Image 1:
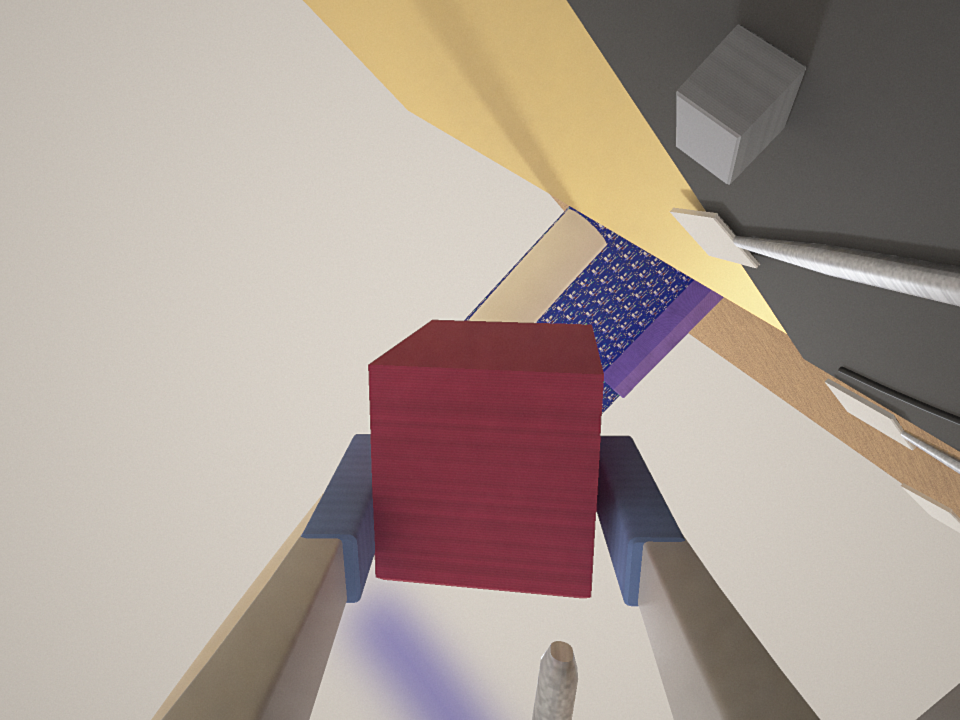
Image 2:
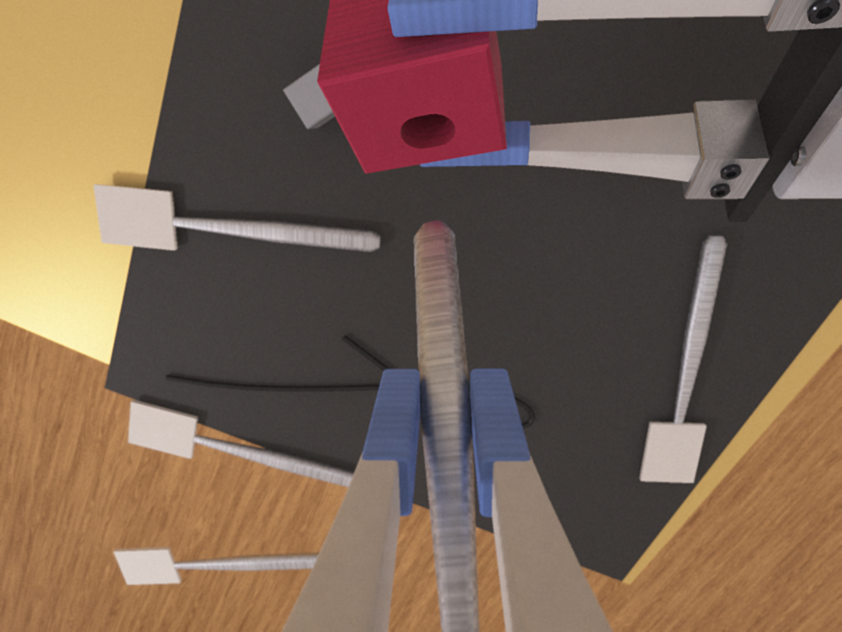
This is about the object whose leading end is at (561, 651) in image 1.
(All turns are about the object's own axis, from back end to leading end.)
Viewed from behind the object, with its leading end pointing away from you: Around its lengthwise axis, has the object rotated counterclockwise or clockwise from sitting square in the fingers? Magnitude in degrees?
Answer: 11° counterclockwise
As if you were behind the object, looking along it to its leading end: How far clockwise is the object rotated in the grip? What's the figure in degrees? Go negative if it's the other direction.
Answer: -11
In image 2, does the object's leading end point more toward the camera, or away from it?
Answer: Away
